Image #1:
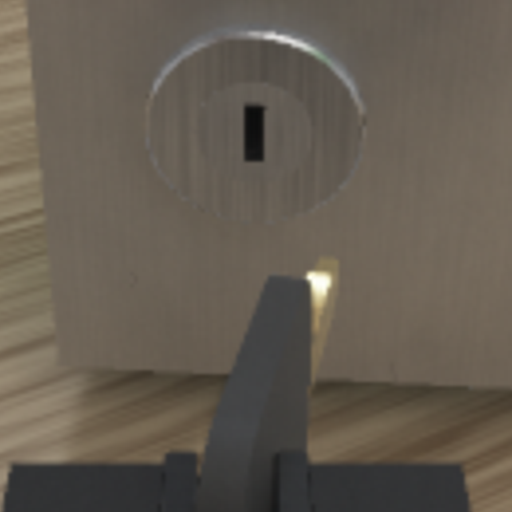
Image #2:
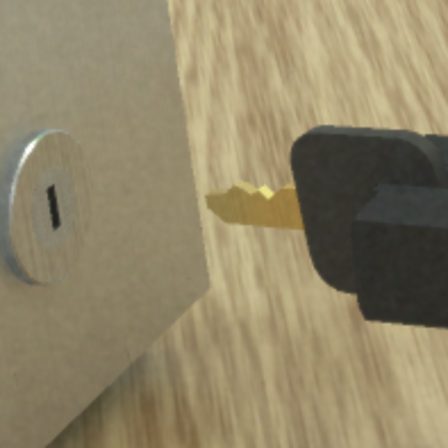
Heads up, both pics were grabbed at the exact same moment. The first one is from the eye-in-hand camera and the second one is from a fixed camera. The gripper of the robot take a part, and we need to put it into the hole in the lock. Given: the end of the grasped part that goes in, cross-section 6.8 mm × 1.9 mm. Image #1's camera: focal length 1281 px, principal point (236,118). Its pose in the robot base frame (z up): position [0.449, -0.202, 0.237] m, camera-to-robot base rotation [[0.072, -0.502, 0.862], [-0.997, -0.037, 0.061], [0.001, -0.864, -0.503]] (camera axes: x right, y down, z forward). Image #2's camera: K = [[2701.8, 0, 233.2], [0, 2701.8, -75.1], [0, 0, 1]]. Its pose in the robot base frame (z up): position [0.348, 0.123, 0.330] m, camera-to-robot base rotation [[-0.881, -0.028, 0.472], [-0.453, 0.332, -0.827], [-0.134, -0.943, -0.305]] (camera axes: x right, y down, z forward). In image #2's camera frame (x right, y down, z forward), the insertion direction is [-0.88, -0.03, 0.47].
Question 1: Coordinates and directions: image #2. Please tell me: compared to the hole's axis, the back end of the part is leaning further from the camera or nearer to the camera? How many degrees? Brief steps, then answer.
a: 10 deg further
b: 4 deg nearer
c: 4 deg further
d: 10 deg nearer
If it were straight, the part would be seen about 62° from end-on
It's seen about 52° from end-on
Its back end leans 62 - 52 = 10° nearer to the camera, so its tip points further from the camera
Final answer: d
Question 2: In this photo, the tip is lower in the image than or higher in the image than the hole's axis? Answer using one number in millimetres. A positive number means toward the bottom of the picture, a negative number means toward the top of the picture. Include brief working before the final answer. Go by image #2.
Tip at (209,199), hole at (53,207)
Gap along the axis ≈ 23.0 mm
Pushed straight in, it lands at (81,187)
Its miss has a component of 21.9 px toward the top of the picture
Scale that way ≈ 6.46 px/mm
Offset = 21.9 / 6.46 = 3.4 mm
Final answer: -3.4
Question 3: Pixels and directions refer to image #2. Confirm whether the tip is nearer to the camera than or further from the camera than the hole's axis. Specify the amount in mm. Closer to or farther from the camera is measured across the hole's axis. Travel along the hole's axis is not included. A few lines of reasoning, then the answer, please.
Image #2: tip at (209,199), hole at (53,207)
Image #1: tip at (329,267), hole at (254,133)
Let g be the gap along the axis, d the offset away from image #2's camera, and s the offset downward in image #2
s ≈ -3.4 mm
In image #2 it looks 23.6 mm out along the axis: 0.85 g + 0.52 d = 23.6
In image #1 it looks 8.4 mm across the axis (right is positive): 0.93 d - 0.37 s = 8.4
Solving: g = 23.1 mm, d = 7.7 mm
Final answer: 7.7 mm further
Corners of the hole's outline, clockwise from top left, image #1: (243,104), (264,105), (264,161), (243,161)
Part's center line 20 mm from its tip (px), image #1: (288,399)
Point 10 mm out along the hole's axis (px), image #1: (248,183)
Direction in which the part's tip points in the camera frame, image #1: [0.23, -0.42, 0.88]
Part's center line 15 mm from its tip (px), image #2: (287,205)
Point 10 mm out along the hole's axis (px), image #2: (109,212)
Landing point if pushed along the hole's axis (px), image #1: (331,140)
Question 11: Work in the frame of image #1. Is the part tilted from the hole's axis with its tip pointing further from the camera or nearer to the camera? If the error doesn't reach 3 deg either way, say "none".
Further
